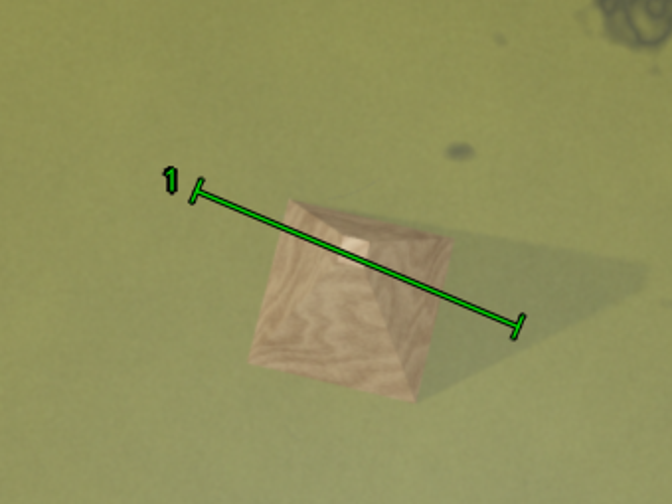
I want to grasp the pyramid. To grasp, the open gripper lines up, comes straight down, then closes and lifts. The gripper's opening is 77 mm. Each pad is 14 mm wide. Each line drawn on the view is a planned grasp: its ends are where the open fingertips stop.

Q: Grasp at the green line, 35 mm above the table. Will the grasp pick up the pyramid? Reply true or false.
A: true
